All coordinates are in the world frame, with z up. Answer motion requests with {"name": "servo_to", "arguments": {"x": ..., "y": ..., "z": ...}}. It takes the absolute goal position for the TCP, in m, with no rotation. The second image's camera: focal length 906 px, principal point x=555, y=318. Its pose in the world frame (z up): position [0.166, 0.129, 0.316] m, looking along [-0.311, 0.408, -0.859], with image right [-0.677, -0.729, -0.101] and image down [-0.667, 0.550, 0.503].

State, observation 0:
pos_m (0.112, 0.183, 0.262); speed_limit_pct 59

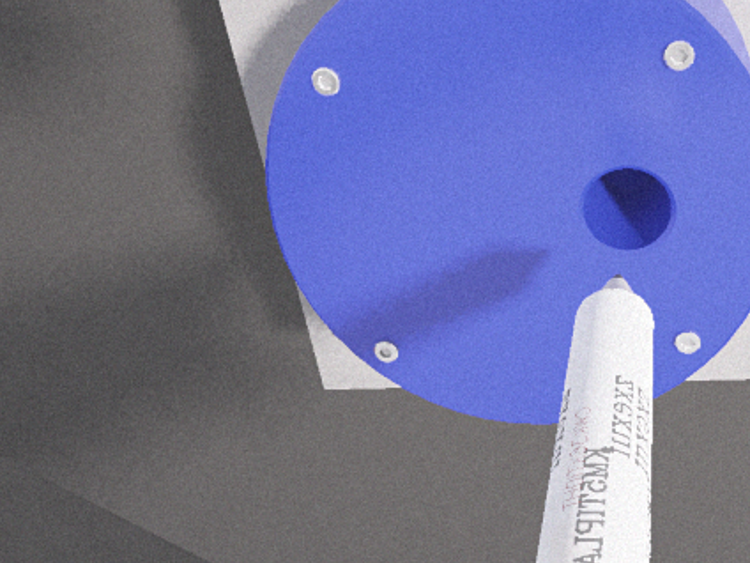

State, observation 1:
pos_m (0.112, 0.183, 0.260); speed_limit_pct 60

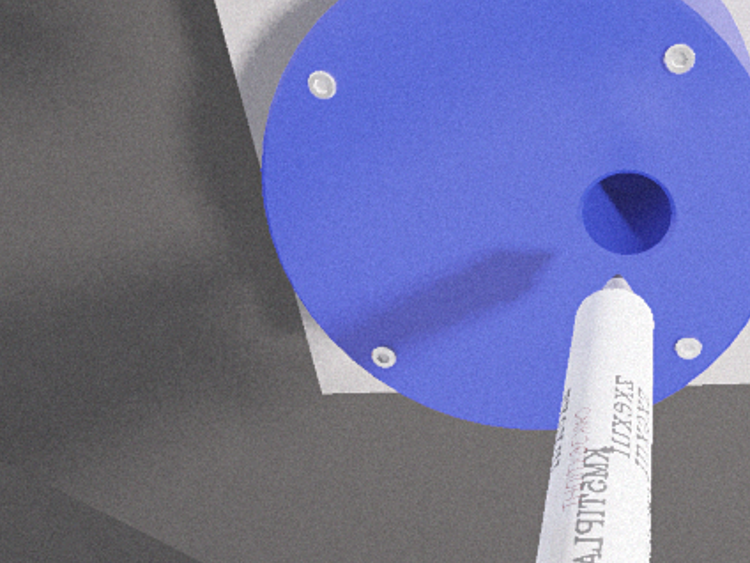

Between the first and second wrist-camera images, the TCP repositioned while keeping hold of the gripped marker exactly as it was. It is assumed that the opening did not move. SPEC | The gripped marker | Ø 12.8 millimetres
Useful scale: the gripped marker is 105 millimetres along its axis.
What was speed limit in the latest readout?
60%
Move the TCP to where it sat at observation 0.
{"name": "servo_to", "arguments": {"x": 0.112, "y": 0.183, "z": 0.262}}
